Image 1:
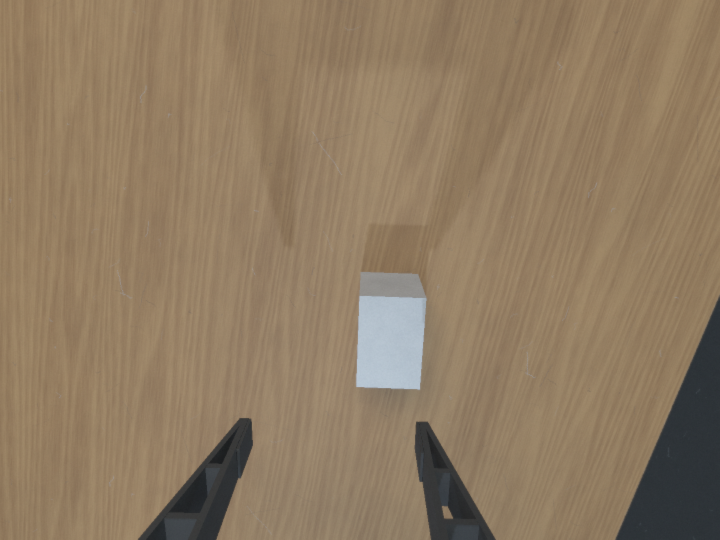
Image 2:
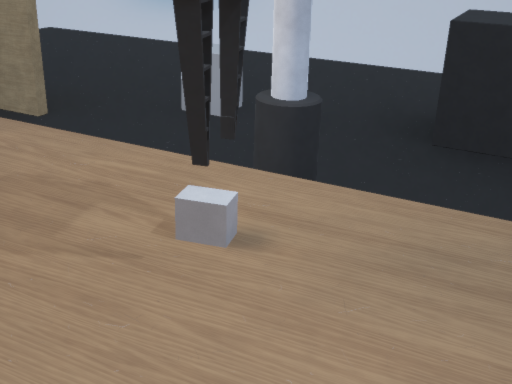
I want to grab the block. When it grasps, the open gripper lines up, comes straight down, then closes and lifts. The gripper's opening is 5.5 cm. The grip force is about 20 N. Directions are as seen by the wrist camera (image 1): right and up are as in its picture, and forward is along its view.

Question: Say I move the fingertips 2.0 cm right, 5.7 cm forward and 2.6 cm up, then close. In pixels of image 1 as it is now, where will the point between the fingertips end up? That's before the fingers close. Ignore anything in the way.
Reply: (384, 334)

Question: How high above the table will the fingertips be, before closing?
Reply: 1.6 cm

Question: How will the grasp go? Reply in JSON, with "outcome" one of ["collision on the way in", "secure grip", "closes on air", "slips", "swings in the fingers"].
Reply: {"outcome": "secure grip"}
